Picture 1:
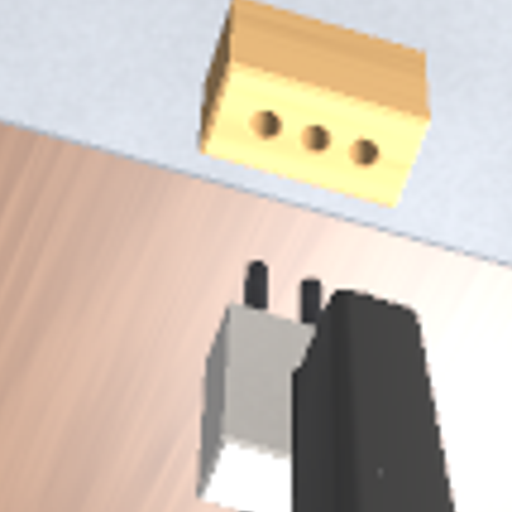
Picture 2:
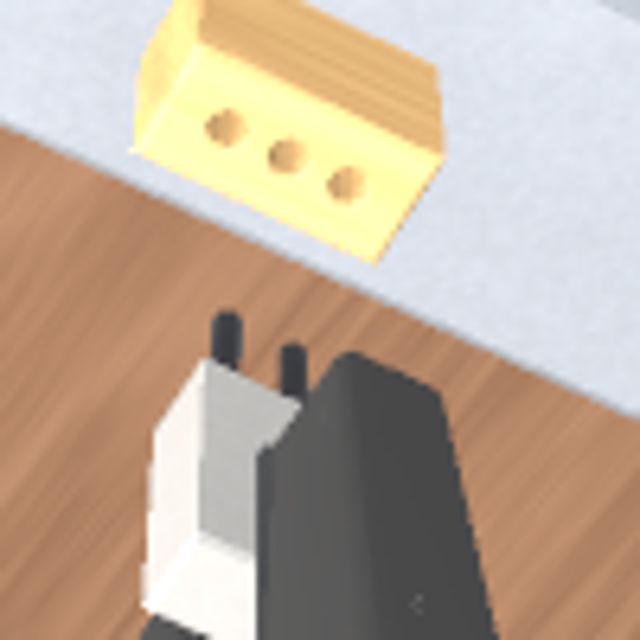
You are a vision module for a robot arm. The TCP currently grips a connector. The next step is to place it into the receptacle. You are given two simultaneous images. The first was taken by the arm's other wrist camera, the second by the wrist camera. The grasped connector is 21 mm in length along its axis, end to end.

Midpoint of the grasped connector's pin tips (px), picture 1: (310, 285)
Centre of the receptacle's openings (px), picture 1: (313, 139)
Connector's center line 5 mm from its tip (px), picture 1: (310, 332)
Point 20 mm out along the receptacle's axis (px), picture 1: (312, 302)
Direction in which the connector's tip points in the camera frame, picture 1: [0.00, -0.57, 0.82]
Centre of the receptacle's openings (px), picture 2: (289, 159)
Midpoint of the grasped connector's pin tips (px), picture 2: (293, 354)
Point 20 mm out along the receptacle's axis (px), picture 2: (290, 377)
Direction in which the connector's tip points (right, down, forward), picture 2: [0.00, -0.55, 0.84]
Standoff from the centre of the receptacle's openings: 18 mm
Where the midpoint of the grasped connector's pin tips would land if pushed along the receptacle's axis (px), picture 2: (292, 159)
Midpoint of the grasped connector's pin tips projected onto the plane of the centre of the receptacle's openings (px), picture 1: (311, 139)
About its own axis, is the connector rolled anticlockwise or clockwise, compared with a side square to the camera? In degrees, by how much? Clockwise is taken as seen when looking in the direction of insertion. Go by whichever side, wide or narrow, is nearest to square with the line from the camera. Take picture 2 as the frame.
Clockwise, 30.2°
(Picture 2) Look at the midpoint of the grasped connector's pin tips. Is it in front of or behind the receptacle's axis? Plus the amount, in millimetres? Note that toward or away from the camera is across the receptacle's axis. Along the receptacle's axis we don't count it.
0 mm
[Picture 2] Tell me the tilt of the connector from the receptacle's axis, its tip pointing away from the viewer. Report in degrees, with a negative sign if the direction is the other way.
0.5
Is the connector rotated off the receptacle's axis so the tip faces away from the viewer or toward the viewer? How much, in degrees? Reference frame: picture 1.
Toward, 0.5°
